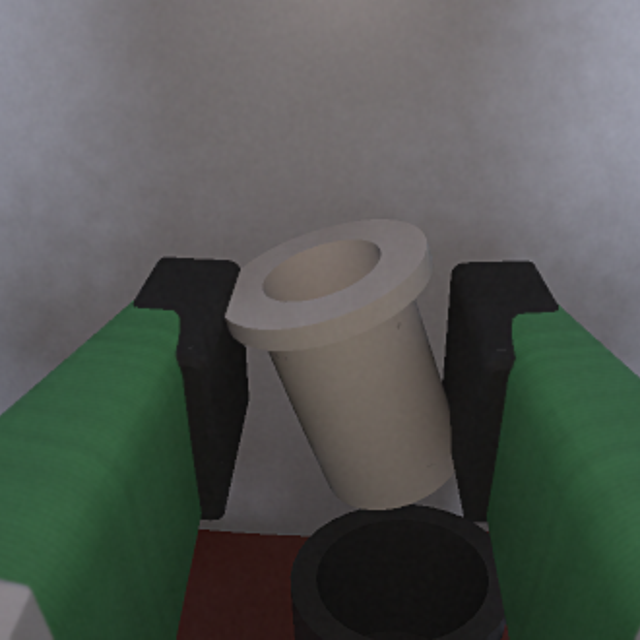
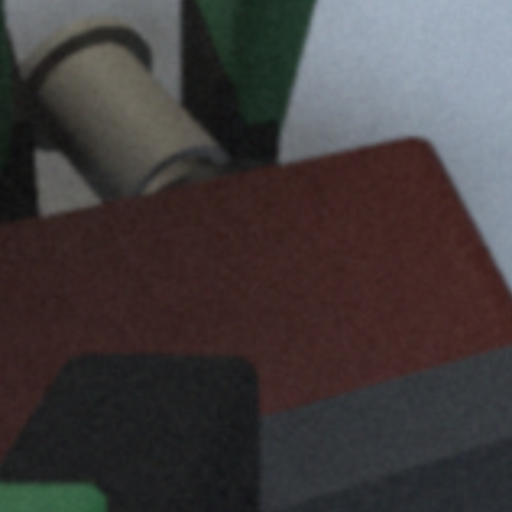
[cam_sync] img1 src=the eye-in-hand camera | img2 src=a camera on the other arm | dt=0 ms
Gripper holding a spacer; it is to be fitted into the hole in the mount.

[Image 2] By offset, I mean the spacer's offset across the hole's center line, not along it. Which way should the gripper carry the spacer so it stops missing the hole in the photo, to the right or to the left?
It should carry it to the right.
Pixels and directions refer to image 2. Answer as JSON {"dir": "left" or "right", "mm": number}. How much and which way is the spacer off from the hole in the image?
{"dir": "left", "mm": 2.4}
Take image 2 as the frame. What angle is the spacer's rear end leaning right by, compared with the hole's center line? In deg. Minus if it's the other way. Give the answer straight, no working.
-17
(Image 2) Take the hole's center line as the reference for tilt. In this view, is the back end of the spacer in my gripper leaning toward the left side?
Yes
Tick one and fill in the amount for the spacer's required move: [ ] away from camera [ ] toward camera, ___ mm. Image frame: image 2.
Toward camera, 5.1 mm
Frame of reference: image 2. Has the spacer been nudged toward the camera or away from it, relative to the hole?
Away from it
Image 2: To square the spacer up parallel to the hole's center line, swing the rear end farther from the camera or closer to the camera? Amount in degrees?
Farther, 4°
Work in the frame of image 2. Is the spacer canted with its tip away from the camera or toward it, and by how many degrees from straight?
Tip away from the camera, 4°
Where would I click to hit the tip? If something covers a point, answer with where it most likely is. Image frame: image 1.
(393, 460)
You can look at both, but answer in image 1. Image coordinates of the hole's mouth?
(402, 577)
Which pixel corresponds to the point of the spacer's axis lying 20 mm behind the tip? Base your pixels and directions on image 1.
(331, 296)
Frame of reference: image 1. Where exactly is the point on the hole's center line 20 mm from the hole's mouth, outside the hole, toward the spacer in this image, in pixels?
(414, 438)
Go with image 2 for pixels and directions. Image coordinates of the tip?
(178, 194)
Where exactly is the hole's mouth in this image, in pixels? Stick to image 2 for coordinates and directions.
(218, 239)
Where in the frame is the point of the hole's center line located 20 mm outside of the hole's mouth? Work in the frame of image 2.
(172, 111)
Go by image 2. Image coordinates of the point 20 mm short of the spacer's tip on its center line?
(89, 93)
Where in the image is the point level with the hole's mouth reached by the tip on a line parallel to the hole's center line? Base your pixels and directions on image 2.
(206, 277)
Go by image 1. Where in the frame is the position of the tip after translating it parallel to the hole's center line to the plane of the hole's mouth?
(388, 540)
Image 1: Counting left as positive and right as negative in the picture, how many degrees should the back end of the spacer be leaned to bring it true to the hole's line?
-18°
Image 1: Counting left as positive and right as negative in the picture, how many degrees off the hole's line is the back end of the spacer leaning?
18°
